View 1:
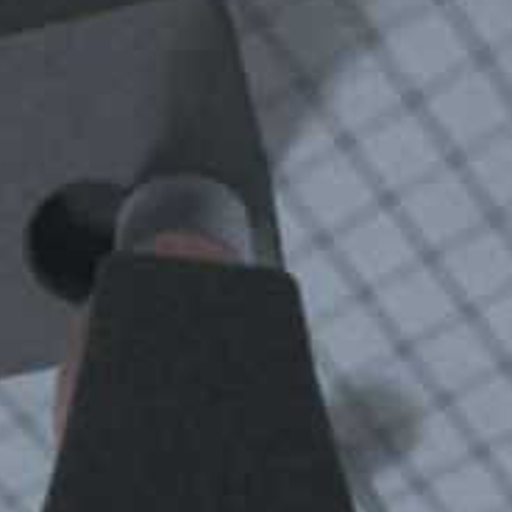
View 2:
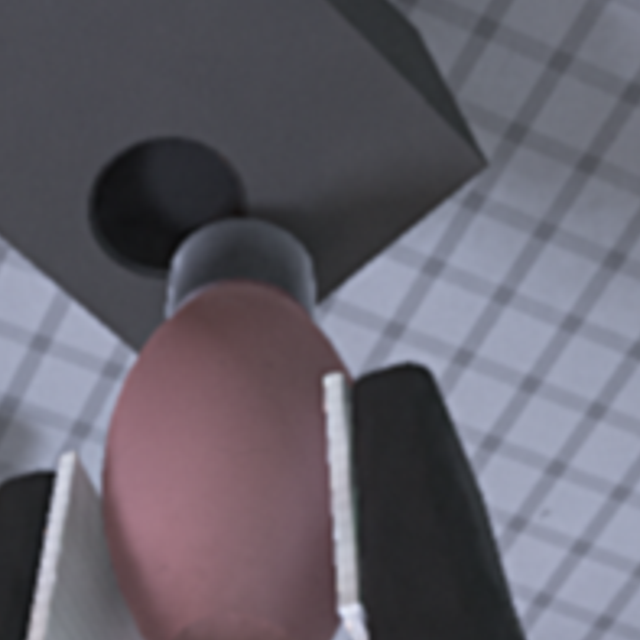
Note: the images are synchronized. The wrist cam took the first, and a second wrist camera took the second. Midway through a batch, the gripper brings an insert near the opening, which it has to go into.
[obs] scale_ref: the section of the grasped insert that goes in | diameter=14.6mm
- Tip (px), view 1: [183, 228]
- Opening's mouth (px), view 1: [95, 245]
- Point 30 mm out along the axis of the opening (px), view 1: [77, 391]
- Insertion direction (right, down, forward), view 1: [0.07, -0.38, 0.92]
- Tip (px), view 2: [242, 277]
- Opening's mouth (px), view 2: [167, 209]
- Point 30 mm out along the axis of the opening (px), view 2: [180, 372]
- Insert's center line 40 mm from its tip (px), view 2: [237, 544]
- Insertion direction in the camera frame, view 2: [-0.01, -0.43, 0.90]
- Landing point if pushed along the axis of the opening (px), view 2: [240, 268]
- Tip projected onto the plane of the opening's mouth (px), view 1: [183, 220]
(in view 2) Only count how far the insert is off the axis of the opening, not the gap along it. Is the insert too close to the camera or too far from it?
Too far
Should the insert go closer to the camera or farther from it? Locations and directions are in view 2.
Closer
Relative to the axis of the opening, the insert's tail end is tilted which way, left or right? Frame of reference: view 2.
Left
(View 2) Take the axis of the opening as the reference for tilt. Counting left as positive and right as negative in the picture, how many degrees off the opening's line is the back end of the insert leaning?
5°
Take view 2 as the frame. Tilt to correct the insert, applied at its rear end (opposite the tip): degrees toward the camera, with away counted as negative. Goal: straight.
2°
